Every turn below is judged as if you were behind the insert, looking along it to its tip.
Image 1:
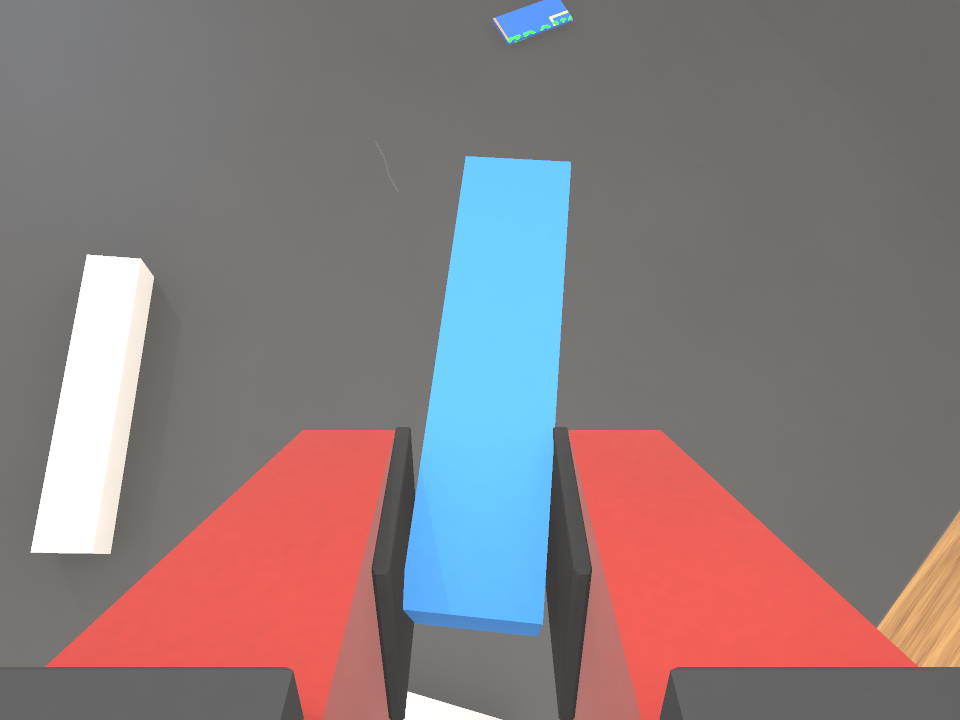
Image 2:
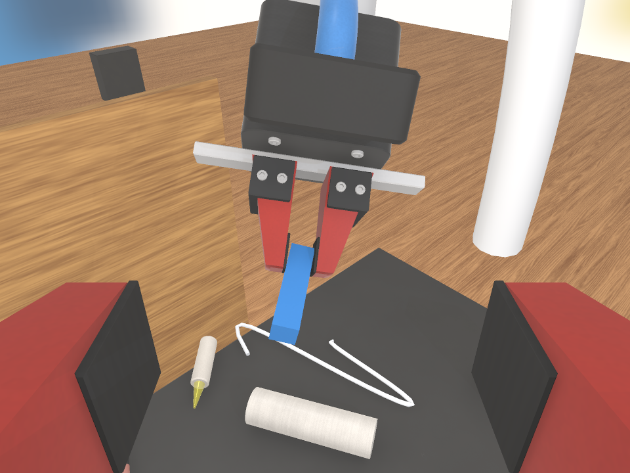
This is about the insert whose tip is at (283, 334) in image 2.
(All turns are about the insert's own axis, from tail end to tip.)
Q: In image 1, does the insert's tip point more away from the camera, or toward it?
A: away
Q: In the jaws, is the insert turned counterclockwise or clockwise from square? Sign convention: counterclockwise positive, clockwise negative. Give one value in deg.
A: 2
